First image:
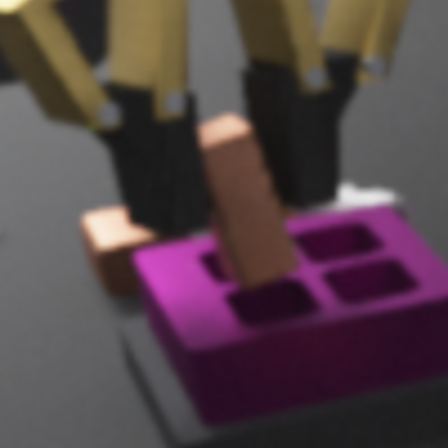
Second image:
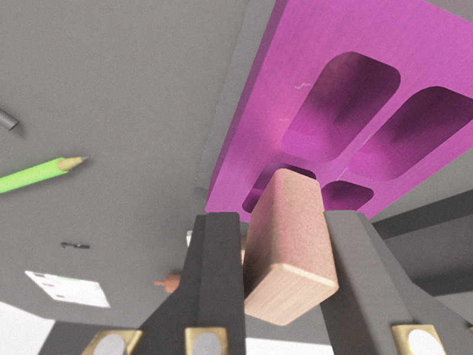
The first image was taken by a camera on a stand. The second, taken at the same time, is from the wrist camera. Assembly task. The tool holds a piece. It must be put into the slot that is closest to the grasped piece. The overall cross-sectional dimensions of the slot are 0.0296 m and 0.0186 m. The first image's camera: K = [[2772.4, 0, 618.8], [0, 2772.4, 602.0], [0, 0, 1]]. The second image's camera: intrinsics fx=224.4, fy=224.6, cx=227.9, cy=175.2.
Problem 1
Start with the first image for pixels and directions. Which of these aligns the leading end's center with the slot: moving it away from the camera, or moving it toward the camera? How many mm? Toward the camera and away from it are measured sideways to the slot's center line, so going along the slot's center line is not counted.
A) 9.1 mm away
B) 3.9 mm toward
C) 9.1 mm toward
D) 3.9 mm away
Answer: B
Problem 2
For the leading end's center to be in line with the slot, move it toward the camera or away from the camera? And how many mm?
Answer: Toward, 3.9 mm
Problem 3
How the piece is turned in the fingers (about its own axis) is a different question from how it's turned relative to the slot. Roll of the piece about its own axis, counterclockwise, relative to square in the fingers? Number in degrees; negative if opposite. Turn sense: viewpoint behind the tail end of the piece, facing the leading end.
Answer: -18
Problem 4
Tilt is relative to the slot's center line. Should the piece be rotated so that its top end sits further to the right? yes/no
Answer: yes
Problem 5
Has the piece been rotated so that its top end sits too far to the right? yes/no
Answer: no
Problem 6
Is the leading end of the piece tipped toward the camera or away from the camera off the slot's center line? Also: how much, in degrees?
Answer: Toward, 4 degrees
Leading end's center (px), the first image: [263, 271]
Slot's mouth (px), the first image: [271, 301]
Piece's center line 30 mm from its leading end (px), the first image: [216, 142]
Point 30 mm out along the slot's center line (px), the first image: [247, 169]
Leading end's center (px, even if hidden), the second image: [282, 200]
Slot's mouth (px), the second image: [275, 194]
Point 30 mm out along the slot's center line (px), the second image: [283, 280]
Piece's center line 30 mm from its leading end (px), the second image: [280, 291]
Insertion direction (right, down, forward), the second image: [0.08, -0.71, 0.70]
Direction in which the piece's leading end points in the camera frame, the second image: [0.20, -0.60, 0.77]
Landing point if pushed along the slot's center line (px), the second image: [280, 187]
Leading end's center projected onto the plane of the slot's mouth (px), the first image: [267, 296]
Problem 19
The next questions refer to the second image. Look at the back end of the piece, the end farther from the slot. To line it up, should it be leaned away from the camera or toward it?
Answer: Away
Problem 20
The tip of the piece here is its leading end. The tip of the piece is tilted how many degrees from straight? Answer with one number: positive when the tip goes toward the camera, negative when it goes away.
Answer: -9°
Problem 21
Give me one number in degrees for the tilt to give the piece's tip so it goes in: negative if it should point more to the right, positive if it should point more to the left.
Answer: +5°
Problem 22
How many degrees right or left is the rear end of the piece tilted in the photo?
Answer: 5° left.
